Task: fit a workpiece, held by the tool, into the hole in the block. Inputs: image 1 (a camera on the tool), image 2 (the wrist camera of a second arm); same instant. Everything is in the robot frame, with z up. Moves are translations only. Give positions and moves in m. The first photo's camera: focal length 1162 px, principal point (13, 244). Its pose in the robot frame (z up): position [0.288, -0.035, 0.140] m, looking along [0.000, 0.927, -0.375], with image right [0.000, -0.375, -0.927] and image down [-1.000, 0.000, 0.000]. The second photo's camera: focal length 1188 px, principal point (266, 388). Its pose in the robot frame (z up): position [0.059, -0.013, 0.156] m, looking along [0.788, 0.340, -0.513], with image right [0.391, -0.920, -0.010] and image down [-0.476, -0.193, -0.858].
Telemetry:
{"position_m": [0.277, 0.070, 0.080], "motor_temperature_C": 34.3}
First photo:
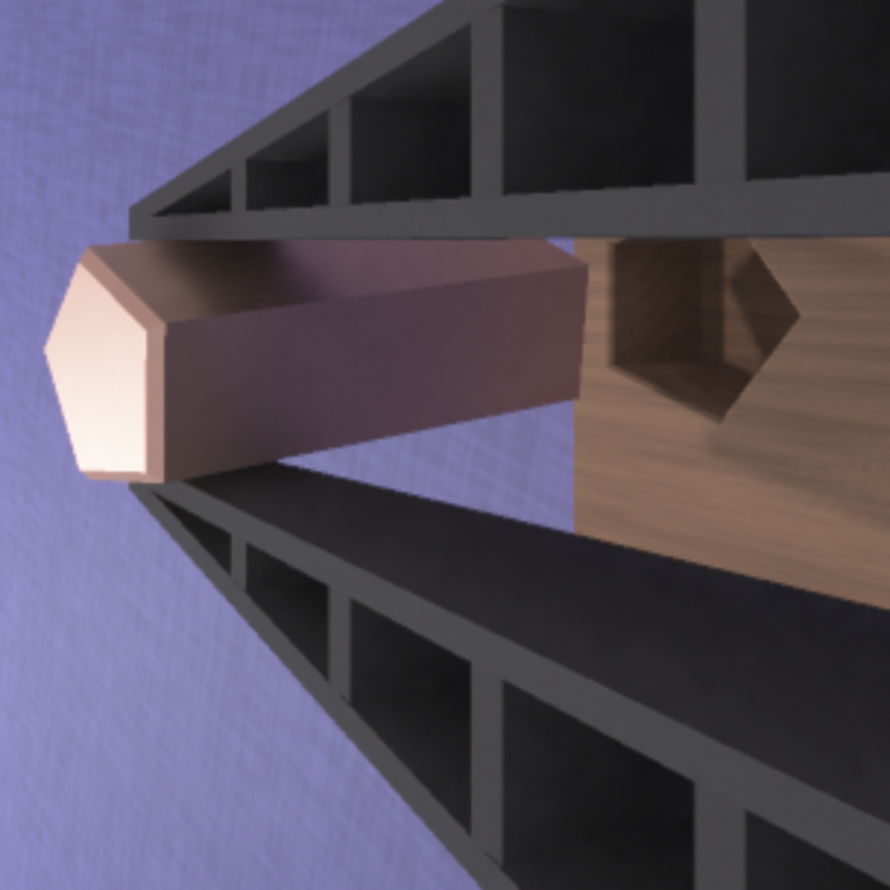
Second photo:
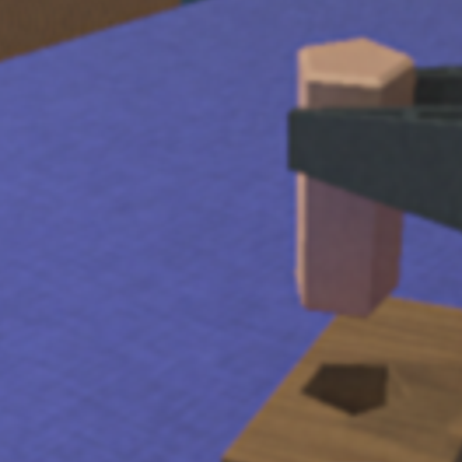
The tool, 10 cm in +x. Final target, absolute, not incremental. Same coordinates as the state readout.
[0.377, 0.070, 0.080]
